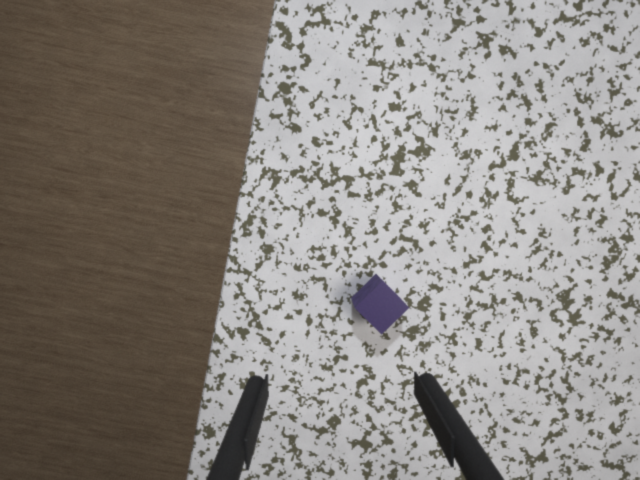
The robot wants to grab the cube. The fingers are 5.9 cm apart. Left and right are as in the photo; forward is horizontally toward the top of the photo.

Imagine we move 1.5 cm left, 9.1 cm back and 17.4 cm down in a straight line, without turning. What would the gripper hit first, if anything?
Nothing
